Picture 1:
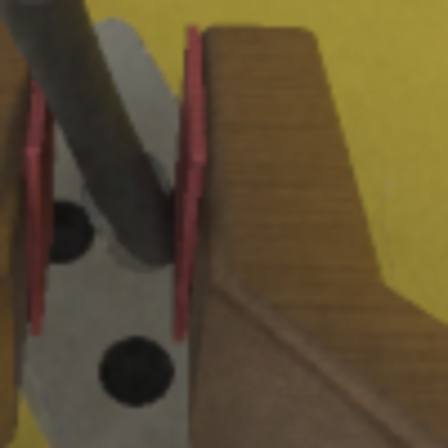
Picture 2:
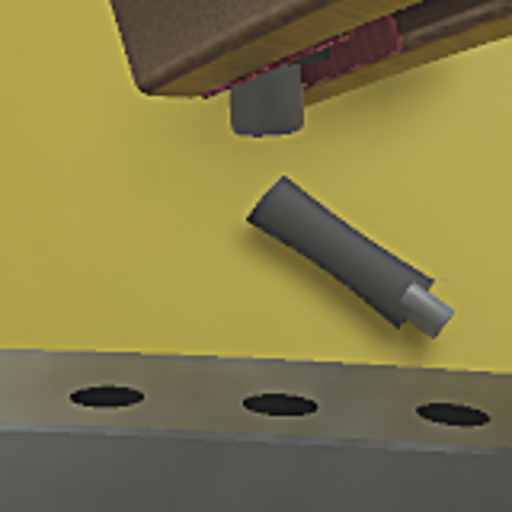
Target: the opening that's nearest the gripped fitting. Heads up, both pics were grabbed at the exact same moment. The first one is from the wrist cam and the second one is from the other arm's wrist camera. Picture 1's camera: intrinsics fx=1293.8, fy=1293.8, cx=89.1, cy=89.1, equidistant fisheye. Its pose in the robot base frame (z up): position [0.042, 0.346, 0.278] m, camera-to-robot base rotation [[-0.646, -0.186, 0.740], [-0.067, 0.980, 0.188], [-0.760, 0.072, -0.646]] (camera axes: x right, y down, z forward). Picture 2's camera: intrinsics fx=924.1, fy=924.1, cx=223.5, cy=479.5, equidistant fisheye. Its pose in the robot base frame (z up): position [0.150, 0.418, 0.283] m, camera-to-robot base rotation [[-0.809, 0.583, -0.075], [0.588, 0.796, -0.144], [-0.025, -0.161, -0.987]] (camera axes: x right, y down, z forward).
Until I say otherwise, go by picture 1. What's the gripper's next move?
Swing the gripped fitting's tail end 13° right, pivoting on its leading end. Move the gripped fitting 3 mm toward the camera. Then slide it straight in.
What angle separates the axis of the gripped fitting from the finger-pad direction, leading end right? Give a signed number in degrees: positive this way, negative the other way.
+13
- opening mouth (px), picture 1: (136, 371)
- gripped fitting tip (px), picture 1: (147, 236)
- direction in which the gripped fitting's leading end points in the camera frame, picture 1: [0.23, 0.50, 0.83]
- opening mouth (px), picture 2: (280, 404)
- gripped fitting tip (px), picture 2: (267, 129)
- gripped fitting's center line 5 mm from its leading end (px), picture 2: (264, 81)
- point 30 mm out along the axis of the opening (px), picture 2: (294, 116)
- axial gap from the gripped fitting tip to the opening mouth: 29 mm
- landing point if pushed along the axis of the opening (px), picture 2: (256, 399)
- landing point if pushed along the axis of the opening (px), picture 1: (135, 346)
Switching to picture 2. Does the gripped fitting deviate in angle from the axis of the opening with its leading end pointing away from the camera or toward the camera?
away
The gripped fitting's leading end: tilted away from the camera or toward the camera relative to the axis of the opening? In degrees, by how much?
away, 12°
